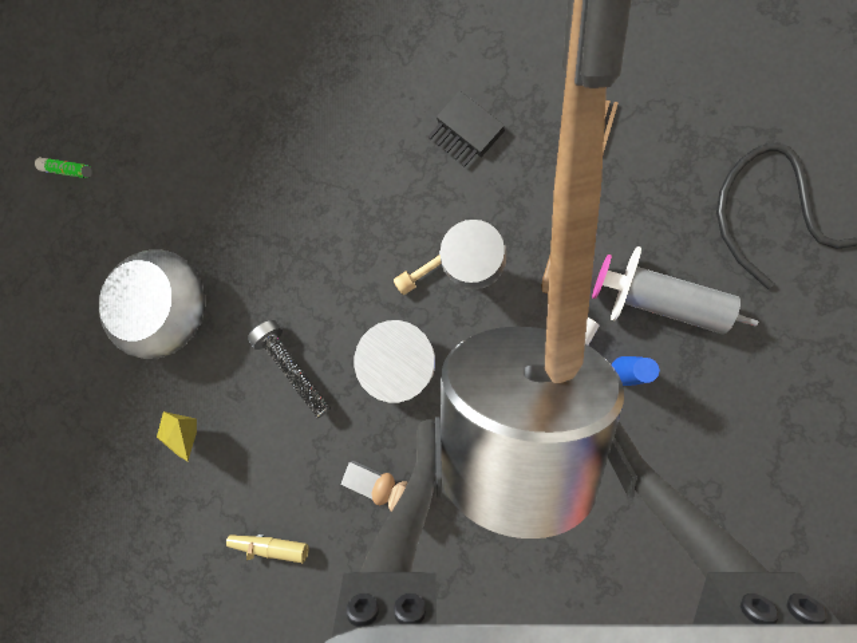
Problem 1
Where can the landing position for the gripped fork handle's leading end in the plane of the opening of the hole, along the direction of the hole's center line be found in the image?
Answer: (562, 379)

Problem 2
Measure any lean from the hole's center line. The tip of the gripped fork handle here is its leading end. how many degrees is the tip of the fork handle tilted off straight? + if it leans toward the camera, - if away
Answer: -1.8°

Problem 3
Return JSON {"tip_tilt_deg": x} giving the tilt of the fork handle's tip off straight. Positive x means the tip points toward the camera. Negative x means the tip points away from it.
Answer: {"tip_tilt_deg": -1.8}

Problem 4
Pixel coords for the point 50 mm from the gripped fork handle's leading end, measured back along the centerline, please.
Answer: (578, 182)

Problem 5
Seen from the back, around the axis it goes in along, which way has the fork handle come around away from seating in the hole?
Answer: Counterclockwise

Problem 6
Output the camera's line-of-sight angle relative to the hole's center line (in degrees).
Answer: 52.9°

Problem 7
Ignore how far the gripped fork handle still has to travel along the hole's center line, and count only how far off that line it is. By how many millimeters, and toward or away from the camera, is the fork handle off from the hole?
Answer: 1 mm toward the camera.

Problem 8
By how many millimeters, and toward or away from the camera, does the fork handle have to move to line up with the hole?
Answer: 1 mm away from the camera.

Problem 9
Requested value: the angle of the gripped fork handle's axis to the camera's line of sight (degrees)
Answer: 51.1°

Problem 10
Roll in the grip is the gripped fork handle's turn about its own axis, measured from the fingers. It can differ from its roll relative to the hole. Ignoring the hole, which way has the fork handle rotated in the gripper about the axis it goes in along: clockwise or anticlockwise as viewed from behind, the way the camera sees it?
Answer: anticlockwise

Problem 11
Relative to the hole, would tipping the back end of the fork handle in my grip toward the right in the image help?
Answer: Yes

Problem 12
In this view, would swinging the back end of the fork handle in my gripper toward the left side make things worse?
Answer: Yes

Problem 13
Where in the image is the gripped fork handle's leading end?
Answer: (562, 377)

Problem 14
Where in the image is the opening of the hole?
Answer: (547, 373)

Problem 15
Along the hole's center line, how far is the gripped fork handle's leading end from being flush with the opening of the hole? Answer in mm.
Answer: 0 mm
